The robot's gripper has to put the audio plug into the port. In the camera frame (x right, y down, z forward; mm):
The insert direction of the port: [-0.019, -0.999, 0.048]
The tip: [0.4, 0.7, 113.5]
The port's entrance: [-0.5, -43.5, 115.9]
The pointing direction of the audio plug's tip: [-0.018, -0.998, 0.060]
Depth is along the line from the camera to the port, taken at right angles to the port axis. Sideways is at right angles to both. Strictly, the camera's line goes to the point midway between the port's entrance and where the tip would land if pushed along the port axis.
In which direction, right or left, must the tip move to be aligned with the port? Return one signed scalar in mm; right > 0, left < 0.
0

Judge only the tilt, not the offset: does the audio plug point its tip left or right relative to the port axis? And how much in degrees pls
0°

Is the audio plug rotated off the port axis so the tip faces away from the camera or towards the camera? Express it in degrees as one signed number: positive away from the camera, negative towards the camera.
+1
